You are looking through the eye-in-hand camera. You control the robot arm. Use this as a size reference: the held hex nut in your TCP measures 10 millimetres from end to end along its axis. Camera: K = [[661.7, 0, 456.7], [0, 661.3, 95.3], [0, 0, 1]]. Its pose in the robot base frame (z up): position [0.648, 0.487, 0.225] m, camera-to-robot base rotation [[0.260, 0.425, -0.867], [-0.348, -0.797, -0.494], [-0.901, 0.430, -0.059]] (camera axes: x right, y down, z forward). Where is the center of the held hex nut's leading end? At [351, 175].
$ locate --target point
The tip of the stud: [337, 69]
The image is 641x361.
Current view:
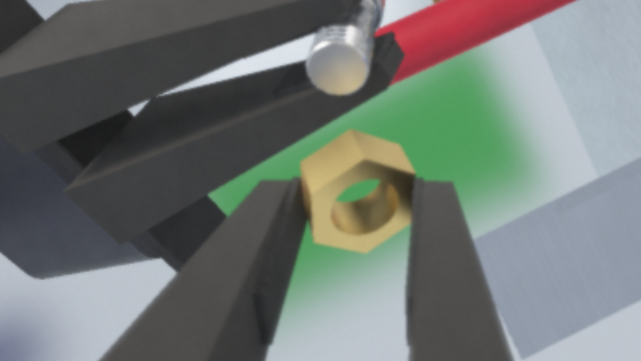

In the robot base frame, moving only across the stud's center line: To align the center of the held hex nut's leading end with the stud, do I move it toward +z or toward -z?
-z
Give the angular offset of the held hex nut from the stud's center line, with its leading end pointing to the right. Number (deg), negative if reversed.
-19.3
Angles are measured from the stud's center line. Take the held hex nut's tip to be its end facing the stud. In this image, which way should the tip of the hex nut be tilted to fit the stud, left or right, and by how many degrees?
Right, 19.3 degrees
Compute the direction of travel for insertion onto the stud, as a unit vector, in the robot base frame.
[-0.97, 0.00, -0.24]
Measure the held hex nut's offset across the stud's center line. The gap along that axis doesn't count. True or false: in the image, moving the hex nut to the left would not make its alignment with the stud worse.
True
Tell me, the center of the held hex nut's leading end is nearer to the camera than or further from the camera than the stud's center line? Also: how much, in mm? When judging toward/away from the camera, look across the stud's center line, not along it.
further, 19 mm
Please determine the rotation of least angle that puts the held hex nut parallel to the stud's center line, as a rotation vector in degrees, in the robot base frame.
[-2, -18, 7]
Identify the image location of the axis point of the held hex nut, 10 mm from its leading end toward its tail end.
[365, 207]
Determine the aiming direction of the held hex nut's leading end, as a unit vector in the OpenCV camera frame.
[-0.37, -0.49, 0.79]
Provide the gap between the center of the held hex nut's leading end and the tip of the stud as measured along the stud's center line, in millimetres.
7 mm
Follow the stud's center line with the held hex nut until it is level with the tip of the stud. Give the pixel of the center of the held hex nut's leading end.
[354, 155]
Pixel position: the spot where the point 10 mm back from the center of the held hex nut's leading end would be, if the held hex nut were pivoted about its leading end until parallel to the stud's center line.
[345, 209]
